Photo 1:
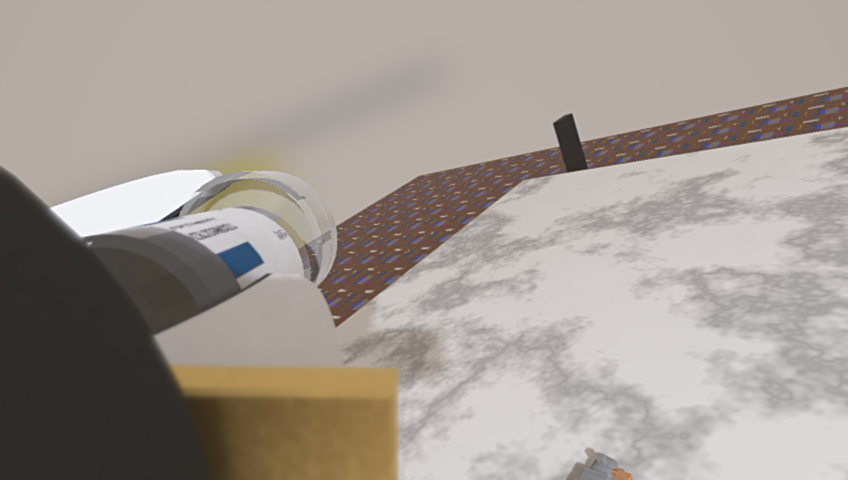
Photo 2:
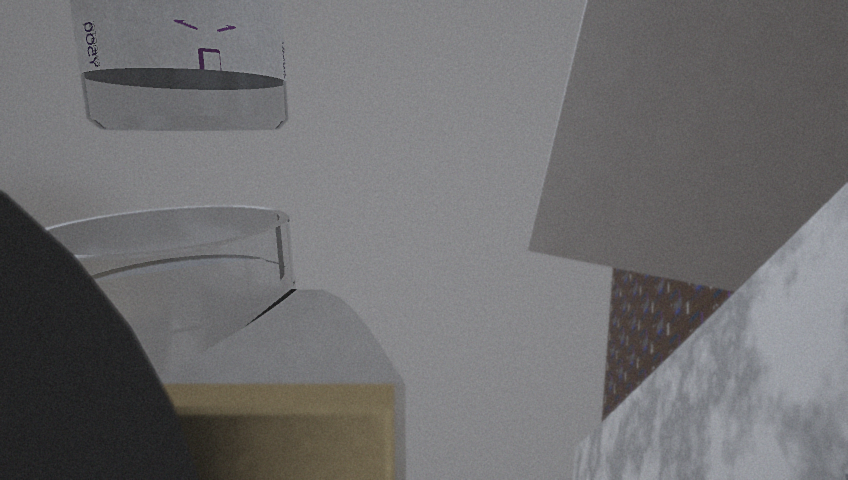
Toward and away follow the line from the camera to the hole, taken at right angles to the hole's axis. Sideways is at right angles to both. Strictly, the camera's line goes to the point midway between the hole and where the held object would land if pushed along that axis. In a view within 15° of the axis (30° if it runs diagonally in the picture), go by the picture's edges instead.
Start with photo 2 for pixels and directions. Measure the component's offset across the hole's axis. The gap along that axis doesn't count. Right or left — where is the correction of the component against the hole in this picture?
Left

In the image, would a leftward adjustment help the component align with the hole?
Yes

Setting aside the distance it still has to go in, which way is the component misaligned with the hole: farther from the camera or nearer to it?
Farther

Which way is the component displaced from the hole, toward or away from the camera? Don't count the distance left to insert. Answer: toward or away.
away

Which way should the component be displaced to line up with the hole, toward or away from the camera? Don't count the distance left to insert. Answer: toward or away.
toward

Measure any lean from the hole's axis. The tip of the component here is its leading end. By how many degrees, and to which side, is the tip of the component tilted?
2° to the left

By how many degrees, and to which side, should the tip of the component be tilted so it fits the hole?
2° to the right

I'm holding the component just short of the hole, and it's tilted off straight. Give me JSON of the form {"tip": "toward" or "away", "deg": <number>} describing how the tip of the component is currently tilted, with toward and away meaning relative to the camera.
{"tip": "toward", "deg": 2}

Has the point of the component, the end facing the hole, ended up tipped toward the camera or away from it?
Toward the camera

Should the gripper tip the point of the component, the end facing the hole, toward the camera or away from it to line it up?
Away from it
